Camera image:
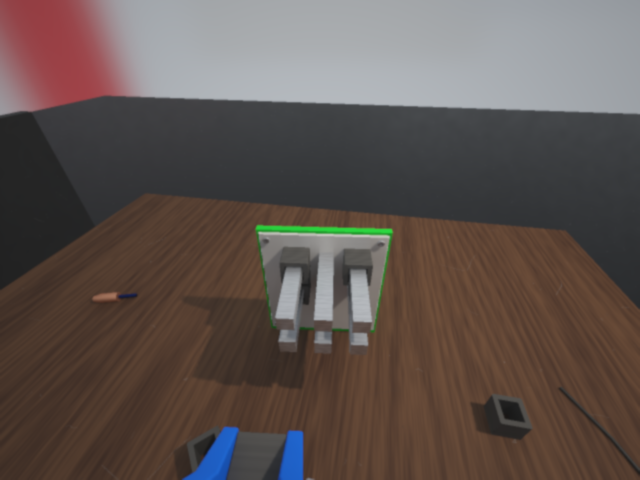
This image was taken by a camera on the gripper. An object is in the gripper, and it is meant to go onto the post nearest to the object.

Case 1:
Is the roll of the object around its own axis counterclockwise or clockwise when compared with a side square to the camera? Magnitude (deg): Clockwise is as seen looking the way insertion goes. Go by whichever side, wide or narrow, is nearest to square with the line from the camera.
Counterclockwise, 10.4°

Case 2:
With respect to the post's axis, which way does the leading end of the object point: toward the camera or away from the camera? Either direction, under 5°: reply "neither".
neither
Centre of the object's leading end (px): [265, 442]
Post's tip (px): [284, 324]
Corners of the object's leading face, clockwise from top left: [237, 431], [287, 434], [290, 452], [245, 449]
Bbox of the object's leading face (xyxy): [237, 431, 290, 452]
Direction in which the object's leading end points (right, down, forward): [0.05, -0.59, 0.81]
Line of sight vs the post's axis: 53.3°
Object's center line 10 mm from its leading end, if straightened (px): [259, 472]
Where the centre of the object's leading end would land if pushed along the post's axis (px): [286, 323]
